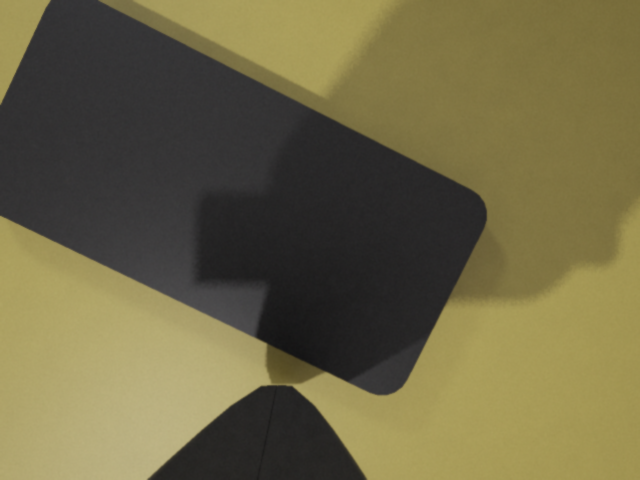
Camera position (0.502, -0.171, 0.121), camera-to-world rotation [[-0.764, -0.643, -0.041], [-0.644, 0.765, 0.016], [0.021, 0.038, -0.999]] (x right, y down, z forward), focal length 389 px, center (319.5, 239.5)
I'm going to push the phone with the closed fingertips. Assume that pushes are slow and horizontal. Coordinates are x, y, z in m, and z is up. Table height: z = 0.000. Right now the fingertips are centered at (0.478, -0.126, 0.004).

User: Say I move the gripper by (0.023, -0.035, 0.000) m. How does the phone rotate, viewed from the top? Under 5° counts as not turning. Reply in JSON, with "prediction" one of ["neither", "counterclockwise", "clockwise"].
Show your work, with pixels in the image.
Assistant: The push goes from (277, 391) to (293, 254).
In the image, it goes mostly up.
The center of mass is at (234, 200).
The push's line passes right of the center of mass.
Pushing up, right of the center of mass, turns it counterclockwise.
Answer: {"prediction": "counterclockwise"}

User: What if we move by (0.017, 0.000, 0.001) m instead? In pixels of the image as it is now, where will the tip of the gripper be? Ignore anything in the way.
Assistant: (233, 356)

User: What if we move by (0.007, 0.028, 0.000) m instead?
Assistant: (200, 445)
